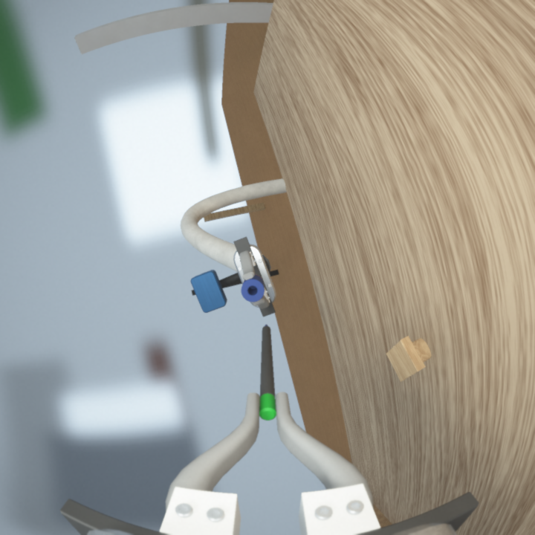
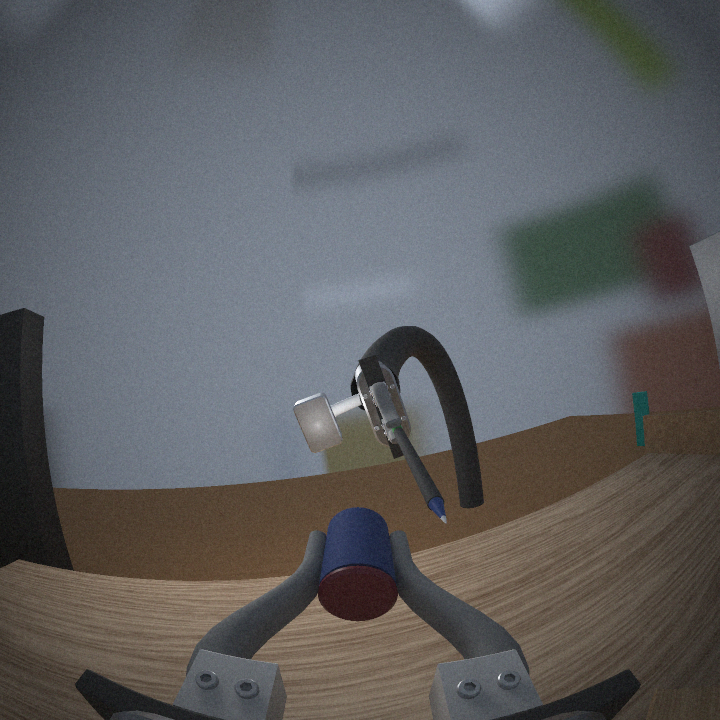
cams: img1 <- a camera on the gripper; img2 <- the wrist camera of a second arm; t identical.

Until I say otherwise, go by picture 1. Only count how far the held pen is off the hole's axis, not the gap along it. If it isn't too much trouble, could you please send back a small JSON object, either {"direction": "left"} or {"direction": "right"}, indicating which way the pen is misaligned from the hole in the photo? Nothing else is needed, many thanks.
{"direction": "right"}
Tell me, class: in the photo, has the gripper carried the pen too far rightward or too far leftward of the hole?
It has carried it too far rightward.
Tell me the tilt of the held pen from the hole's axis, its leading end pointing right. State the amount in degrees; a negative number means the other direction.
+1
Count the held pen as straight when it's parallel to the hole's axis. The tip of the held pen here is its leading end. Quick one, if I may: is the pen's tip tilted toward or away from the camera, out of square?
Away
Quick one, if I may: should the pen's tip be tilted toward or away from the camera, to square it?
Toward
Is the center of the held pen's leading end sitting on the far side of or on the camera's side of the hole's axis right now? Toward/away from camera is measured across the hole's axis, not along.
Far side
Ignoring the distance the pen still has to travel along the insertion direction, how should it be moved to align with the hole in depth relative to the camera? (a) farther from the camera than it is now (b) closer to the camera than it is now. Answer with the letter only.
b
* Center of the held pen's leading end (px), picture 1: (266, 324)
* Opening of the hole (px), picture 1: (252, 290)
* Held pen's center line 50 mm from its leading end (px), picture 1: (266, 343)
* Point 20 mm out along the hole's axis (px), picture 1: (252, 295)
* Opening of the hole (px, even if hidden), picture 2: (357, 531)
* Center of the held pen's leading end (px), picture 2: (446, 523)
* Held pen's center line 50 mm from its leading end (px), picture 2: (420, 473)
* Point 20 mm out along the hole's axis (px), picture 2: (357, 506)
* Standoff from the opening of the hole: 4.6 mm
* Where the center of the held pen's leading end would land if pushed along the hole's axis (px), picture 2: (448, 529)
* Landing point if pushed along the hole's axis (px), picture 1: (266, 322)
